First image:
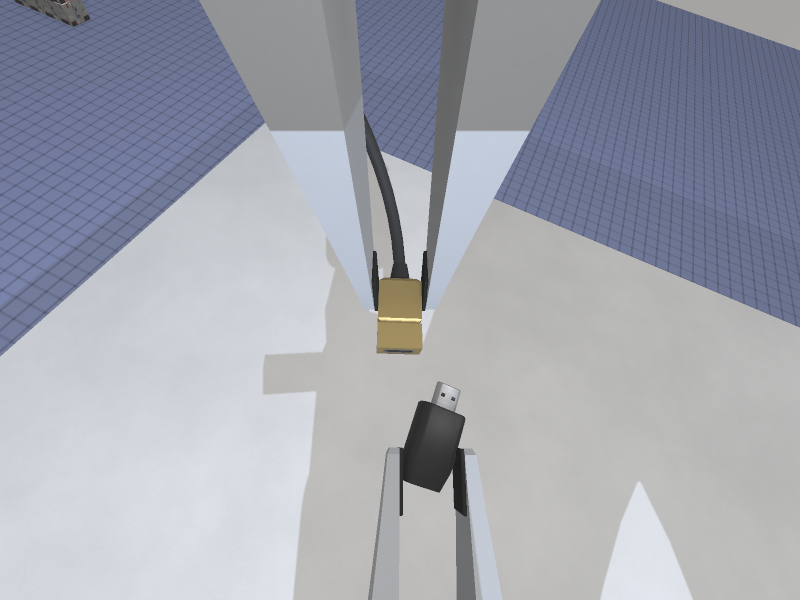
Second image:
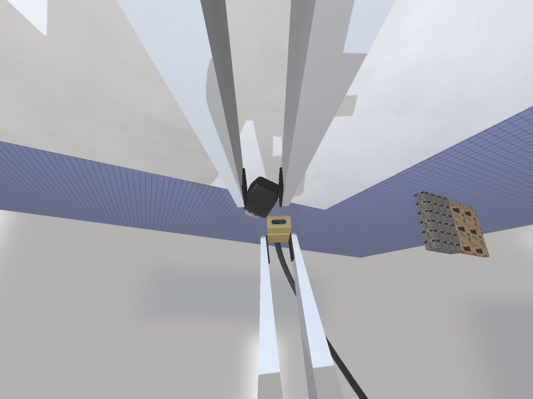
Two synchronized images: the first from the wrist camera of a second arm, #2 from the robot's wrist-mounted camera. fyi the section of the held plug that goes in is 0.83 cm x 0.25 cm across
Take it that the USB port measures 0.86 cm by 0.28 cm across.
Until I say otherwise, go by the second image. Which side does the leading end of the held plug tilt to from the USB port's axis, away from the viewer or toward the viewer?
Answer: Toward
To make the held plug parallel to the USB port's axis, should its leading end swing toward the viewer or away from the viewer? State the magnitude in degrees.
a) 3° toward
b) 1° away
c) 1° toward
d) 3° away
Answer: d
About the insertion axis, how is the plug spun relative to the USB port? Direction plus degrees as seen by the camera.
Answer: CW 21°
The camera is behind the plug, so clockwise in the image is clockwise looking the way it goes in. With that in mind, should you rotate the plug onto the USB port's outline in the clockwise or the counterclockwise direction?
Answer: Rotate it in the counterclockwise direction.
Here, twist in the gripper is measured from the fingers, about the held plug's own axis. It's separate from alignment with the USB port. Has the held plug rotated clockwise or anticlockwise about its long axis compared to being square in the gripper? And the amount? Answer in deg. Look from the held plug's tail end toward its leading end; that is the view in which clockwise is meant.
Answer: Clockwise, 20°
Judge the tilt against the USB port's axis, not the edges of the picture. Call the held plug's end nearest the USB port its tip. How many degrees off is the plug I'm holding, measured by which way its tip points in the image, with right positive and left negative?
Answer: -18°
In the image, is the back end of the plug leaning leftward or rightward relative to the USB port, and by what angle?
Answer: Rightward, 18°
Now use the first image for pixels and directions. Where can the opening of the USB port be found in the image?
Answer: (398, 351)
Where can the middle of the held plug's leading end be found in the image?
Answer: (449, 386)
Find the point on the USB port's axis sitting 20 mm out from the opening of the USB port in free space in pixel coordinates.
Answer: (397, 417)
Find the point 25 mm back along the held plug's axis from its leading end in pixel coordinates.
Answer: (424, 471)
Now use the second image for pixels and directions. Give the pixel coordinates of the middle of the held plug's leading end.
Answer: (251, 215)
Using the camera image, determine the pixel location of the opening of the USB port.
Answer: (278, 221)
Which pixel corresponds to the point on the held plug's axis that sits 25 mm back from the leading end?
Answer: (265, 189)
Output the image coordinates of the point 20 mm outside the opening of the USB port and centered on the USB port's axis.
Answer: (280, 204)
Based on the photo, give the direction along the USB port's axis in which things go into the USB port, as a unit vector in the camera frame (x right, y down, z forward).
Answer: [0.00, 0.52, 0.85]
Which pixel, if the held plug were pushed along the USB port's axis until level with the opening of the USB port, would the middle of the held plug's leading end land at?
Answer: (252, 223)
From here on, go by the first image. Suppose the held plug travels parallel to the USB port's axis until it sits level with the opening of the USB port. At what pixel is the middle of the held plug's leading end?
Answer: (448, 352)
